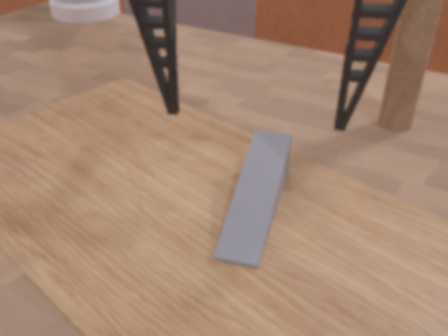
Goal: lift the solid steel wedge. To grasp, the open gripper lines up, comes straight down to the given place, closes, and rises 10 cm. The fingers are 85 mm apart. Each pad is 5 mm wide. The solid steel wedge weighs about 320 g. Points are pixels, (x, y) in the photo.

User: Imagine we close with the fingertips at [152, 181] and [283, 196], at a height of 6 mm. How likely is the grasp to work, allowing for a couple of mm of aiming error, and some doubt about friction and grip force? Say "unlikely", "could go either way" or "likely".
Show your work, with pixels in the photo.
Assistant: Way in: clear.
The fingers overlap it by 14 mm from their tips.
Width at the pads: 25 mm
Once gripped, the pads press on it about 5° from head-on.
Weight: about 320 g
Center of mass: [260, 186], 3 mm horizontally from the middle of where it's gripped
The pads can hold that.
Answer: likely
